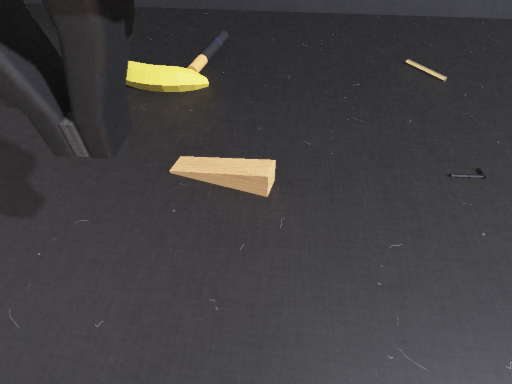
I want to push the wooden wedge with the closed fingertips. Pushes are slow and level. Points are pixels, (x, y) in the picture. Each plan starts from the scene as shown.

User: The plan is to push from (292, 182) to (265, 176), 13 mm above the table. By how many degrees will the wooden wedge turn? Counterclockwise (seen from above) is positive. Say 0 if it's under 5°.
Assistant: 0

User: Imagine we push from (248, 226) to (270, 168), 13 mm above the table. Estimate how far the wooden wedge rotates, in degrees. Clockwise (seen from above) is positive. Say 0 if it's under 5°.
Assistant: -35

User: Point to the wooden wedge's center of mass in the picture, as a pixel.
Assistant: (233, 173)

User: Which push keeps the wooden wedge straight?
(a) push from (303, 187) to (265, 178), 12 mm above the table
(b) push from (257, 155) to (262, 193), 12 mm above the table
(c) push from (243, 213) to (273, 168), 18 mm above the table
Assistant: (a)

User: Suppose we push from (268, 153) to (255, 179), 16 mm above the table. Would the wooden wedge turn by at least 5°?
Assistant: Yes.

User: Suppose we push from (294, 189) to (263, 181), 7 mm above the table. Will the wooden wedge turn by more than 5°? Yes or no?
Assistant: No
